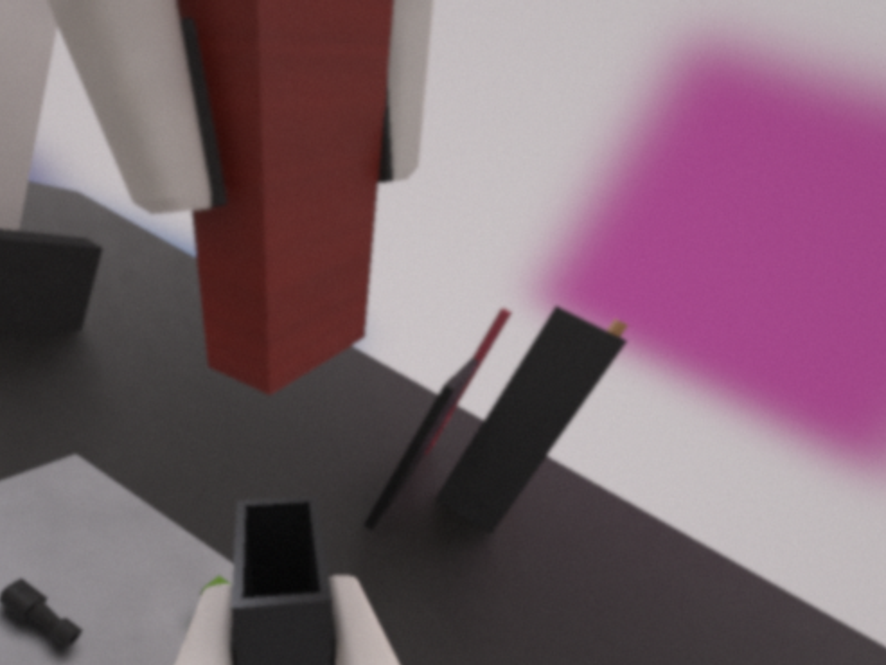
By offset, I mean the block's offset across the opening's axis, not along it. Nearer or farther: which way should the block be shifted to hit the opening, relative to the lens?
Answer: Nearer
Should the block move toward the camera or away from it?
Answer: toward
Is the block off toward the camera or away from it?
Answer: away
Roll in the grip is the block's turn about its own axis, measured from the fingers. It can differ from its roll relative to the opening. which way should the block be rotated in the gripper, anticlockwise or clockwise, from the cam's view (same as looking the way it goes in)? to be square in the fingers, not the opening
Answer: clockwise
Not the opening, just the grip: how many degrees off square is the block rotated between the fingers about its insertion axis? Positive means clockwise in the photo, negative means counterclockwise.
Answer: -13°
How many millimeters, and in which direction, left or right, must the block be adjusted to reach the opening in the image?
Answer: 3.7 mm, left
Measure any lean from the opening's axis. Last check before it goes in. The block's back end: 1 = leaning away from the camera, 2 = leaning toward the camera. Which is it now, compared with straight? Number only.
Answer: 2
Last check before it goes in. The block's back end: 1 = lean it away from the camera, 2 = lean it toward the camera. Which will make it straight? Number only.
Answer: 1
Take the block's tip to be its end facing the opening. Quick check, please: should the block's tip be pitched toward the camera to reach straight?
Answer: Yes
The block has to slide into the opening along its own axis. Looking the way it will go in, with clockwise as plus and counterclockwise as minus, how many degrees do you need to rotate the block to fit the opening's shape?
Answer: -43°
